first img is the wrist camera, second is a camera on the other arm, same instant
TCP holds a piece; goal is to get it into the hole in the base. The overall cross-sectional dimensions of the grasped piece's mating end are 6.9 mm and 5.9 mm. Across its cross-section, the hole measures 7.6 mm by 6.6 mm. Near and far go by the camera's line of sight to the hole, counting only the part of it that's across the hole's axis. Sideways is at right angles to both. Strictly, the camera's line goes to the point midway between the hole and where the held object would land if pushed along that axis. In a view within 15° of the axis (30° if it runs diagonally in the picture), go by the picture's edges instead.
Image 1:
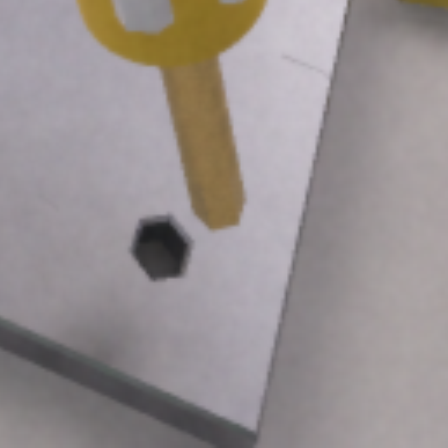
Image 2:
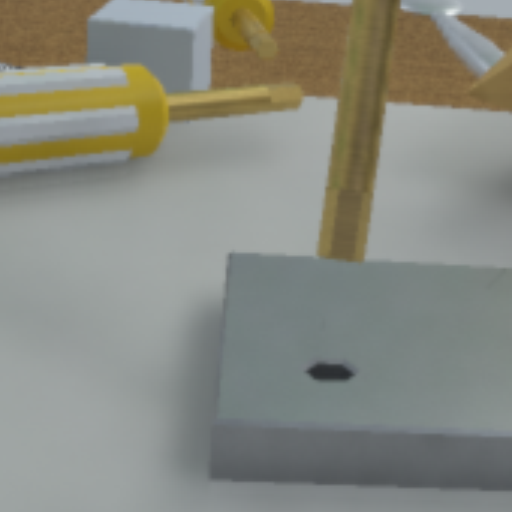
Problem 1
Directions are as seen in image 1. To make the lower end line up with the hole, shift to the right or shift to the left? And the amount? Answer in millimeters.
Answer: 4.2 mm left
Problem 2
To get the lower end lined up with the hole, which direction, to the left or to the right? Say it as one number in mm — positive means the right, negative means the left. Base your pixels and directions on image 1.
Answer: -4.2
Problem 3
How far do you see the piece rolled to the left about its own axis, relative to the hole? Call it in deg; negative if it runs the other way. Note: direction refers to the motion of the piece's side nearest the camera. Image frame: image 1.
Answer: 1
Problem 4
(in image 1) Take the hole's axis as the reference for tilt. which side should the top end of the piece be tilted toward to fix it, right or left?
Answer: right
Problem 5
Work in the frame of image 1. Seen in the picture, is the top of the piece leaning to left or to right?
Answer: left
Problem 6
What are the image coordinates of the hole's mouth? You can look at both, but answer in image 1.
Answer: [162, 246]
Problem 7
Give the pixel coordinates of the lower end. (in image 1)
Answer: [219, 207]
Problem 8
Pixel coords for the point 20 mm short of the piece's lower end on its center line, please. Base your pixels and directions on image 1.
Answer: [199, 110]
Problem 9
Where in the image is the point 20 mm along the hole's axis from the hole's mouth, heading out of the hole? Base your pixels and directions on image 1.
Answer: [189, 190]
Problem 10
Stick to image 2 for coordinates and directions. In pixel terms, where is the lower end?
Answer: [340, 260]
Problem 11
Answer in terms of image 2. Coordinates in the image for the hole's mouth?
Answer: [330, 369]
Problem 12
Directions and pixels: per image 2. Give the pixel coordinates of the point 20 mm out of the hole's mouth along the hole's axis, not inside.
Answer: [340, 245]
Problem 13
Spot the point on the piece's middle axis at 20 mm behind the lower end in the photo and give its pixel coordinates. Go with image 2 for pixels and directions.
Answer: [359, 121]
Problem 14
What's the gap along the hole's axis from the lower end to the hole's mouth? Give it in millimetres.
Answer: 19.3 mm
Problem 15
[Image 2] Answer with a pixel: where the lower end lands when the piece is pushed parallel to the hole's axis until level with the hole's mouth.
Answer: [330, 381]
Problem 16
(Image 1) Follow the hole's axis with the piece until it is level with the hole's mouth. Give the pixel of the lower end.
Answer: [191, 260]
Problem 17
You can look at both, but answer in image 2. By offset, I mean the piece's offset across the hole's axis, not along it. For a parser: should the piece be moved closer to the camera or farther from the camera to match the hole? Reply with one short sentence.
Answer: It should be moved farther from the camera.
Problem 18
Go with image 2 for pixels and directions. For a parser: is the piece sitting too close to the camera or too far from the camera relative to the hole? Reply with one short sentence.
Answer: It is too close to the camera.
